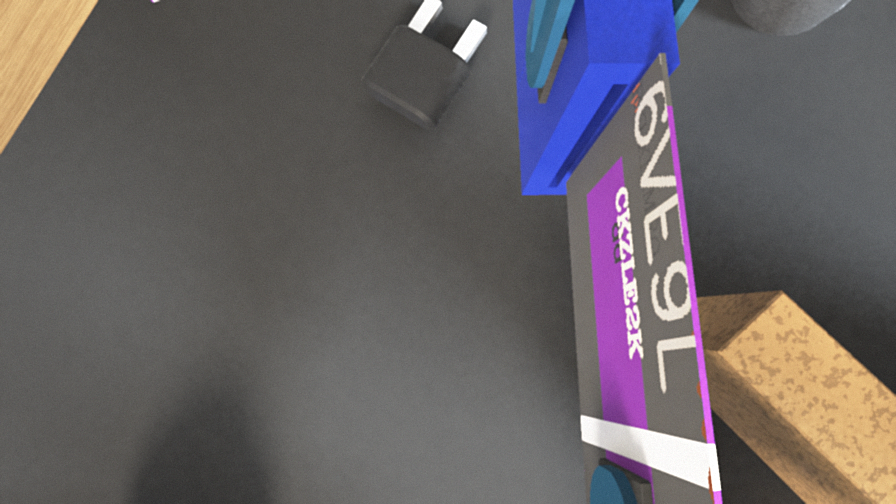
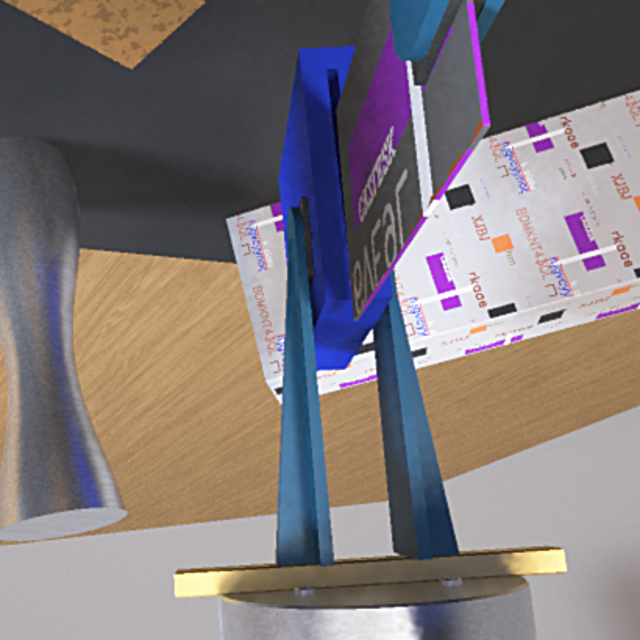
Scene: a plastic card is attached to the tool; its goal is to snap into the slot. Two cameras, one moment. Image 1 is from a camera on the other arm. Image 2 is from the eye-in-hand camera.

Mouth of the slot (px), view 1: (578, 147)
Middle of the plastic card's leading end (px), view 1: (603, 132)
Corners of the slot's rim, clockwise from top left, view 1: (613, 83), (628, 83), (557, 187), (547, 187)
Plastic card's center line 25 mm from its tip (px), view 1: (613, 246)
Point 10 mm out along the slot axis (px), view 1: (581, 187)
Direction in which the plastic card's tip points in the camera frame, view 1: [0.00, -0.97, 0.25]
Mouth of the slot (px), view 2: (343, 166)
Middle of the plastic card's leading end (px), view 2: (346, 212)
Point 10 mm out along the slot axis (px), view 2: (350, 145)
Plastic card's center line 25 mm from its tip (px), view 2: (367, 162)
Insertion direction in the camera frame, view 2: [0.00, 0.28, 0.96]
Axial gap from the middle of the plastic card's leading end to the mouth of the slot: 2.8 mm
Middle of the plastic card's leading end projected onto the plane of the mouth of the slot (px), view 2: (344, 217)
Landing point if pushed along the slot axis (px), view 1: (602, 120)
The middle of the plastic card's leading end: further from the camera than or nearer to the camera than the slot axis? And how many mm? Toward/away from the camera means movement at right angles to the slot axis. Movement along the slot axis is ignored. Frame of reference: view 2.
13.0 mm nearer
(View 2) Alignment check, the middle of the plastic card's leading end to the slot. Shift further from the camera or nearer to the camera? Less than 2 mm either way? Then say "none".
Further
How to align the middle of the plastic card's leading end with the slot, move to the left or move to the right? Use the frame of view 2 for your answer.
Left
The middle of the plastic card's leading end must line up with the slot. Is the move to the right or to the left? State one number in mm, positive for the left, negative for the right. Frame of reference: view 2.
+4.1
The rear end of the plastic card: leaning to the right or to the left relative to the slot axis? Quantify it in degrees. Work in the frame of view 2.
1° right
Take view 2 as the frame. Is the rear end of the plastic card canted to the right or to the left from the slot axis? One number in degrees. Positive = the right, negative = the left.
+1
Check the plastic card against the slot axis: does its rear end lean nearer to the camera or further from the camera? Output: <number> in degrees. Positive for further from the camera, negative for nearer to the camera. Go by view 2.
-1
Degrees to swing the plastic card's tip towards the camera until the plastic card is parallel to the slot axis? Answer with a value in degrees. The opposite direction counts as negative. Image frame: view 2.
+1
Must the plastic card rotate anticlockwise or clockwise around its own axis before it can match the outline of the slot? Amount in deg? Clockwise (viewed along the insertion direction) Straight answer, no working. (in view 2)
1° anticlockwise
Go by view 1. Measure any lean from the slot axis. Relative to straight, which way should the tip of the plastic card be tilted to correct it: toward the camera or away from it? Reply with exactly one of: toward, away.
toward
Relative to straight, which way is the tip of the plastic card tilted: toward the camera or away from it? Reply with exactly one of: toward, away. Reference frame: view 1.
away
